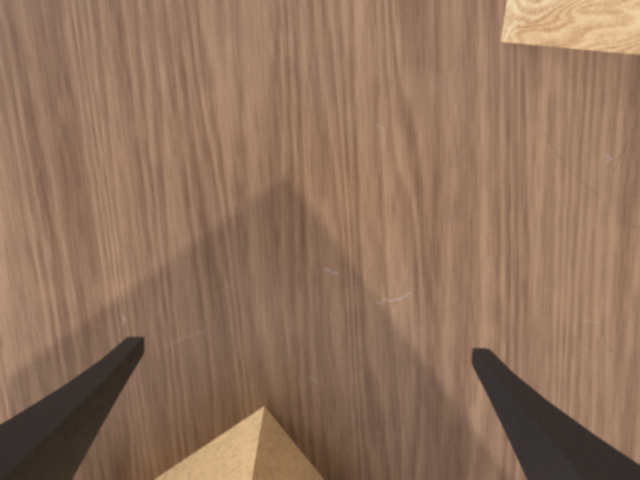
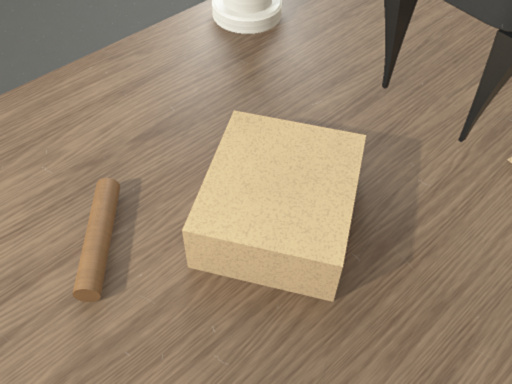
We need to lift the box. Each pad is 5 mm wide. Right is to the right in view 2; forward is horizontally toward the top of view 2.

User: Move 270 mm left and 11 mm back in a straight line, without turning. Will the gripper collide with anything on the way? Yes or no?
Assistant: No
